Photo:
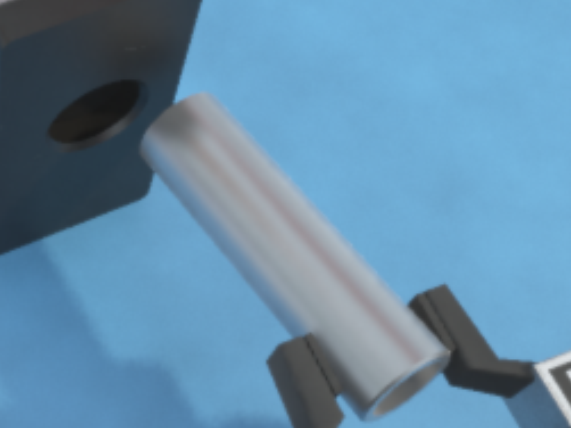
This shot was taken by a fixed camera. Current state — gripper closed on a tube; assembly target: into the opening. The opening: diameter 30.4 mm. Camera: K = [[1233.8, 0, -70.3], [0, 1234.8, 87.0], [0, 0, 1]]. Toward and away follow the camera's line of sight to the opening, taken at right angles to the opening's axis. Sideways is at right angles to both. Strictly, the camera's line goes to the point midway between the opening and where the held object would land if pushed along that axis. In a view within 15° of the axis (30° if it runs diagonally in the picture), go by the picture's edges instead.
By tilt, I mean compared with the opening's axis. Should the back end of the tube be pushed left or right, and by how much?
Left, 8°
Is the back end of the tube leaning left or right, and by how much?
Right, 8°
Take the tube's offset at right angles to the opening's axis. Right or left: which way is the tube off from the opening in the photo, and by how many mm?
Right, 19 mm
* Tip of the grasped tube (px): [179, 127]
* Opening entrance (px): [97, 116]
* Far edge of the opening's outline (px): [110, 134]
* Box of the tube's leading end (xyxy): [139, 92, 217, 161]
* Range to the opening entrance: 37.0 cm
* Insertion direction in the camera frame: [-0.39, -0.76, 0.51]
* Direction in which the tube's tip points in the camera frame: [-0.48, -0.67, 0.56]
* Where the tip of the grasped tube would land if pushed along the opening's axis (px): [157, 93]
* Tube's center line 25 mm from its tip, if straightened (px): [222, 196]
